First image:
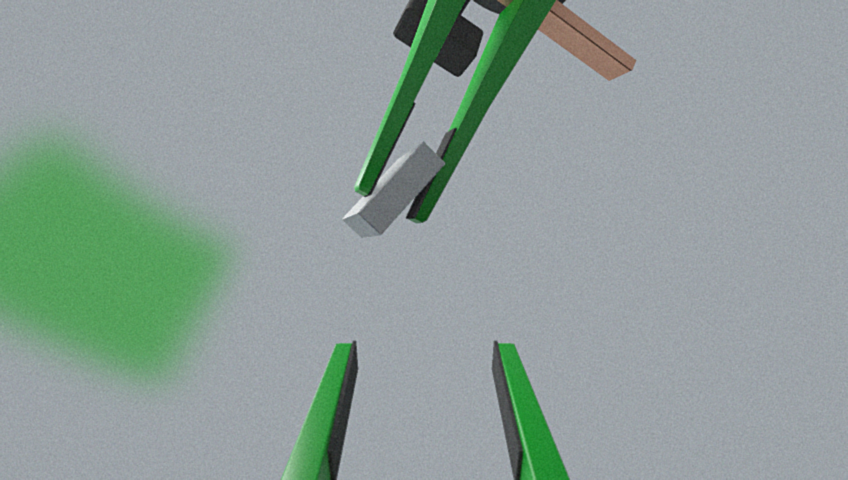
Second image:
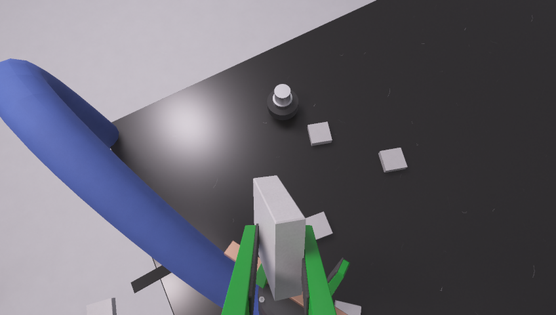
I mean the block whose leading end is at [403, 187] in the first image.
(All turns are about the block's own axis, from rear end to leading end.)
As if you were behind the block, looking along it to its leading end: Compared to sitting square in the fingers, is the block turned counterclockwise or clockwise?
Counterclockwise
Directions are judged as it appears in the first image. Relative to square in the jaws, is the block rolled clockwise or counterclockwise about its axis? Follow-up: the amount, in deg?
17° clockwise
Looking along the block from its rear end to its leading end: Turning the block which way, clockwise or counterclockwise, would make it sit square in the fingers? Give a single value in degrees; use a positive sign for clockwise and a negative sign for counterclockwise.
+17
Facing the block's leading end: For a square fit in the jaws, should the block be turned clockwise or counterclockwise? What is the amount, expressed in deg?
17° counterclockwise
